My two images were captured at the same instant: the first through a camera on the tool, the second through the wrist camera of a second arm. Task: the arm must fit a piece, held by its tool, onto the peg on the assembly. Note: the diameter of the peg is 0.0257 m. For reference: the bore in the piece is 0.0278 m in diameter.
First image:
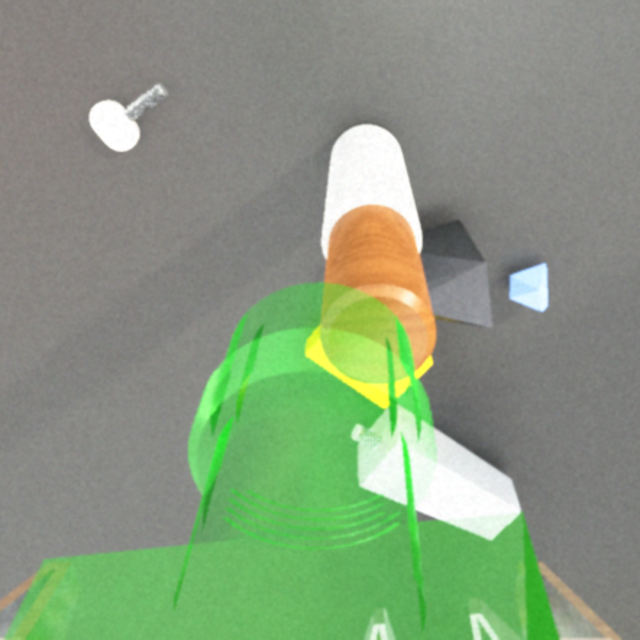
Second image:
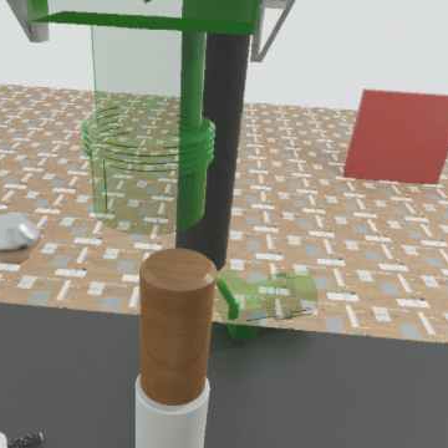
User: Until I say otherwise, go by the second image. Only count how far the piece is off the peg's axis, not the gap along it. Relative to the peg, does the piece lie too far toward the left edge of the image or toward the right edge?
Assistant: It lies too far toward the left edge.

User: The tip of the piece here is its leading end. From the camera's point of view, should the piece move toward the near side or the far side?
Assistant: Toward the near side.
